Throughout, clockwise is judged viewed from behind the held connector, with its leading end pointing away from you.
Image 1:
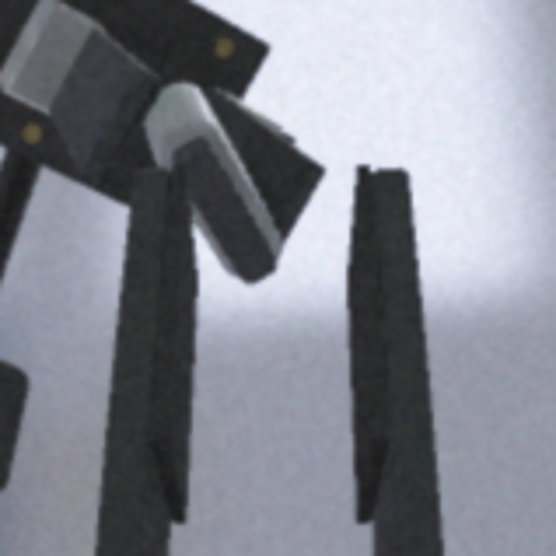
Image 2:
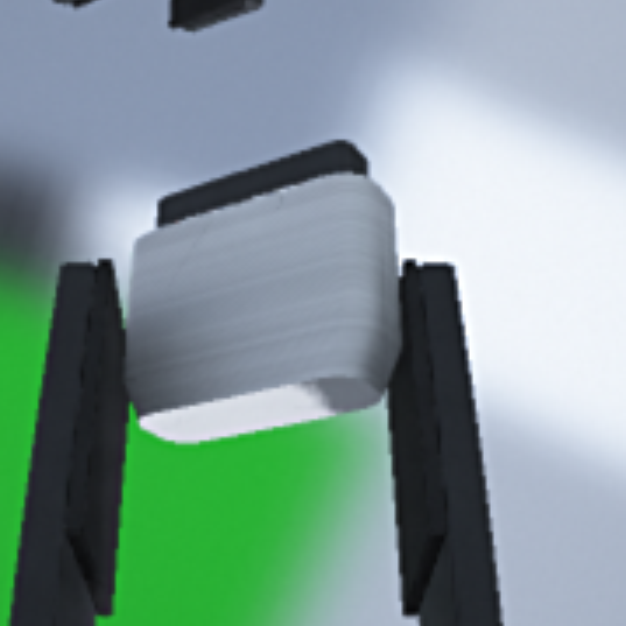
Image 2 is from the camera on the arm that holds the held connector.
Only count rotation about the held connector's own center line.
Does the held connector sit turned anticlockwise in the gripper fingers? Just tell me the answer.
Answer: yes
